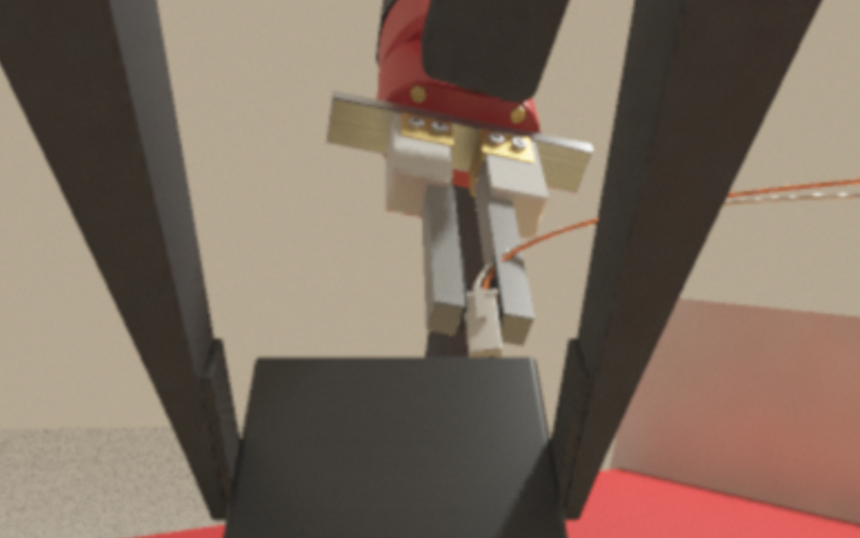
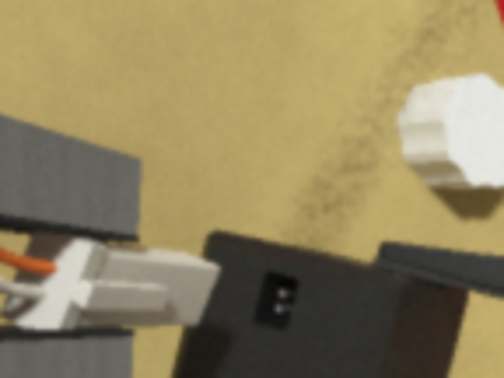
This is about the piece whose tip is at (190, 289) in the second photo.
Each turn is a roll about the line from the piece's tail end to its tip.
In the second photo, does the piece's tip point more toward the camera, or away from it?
away
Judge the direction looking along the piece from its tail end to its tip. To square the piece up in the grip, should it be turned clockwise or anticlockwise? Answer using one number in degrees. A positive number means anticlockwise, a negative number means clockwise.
19.0
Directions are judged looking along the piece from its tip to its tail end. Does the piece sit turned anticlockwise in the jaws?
yes
